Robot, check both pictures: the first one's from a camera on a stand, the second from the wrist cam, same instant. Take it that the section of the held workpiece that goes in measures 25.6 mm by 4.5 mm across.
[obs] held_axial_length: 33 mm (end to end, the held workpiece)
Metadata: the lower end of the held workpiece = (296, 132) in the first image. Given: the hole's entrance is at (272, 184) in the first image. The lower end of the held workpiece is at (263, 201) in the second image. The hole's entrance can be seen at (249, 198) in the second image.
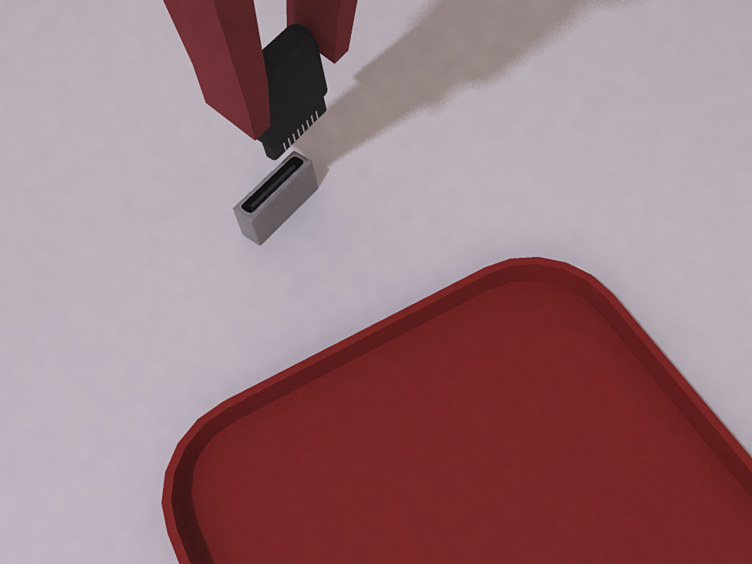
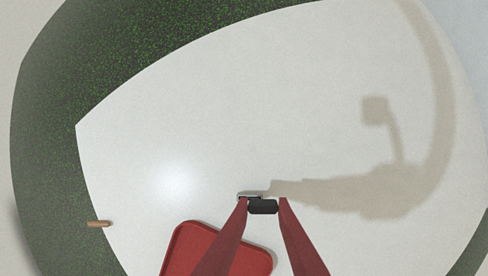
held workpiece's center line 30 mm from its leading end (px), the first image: (277, 62)
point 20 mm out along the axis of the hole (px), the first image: (260, 142)
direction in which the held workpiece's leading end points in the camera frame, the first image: [0.10, 0.50, 0.86]
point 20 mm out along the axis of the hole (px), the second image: (249, 202)
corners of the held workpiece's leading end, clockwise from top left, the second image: (250, 198), (275, 198), (275, 202), (250, 202)
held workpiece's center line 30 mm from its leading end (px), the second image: (263, 209)
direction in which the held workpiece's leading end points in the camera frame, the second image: [0.11, 0.11, 0.99]
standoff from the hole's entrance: 11.4 mm
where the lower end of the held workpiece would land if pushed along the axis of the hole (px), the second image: (262, 198)
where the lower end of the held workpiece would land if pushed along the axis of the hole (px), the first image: (302, 156)
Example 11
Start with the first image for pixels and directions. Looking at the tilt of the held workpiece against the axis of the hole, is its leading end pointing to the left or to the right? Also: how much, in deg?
right, 2°
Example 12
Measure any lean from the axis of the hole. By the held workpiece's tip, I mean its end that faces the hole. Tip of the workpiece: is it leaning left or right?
Right.
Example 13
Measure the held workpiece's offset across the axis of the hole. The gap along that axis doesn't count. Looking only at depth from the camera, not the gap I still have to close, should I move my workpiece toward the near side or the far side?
Toward the near side.
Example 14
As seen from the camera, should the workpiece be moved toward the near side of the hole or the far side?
near
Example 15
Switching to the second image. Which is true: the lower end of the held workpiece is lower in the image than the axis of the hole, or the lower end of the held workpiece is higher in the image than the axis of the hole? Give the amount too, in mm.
lower, 0.1 mm
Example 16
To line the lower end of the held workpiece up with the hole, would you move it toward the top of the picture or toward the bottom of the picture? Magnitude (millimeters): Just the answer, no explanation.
up, 0.1 mm
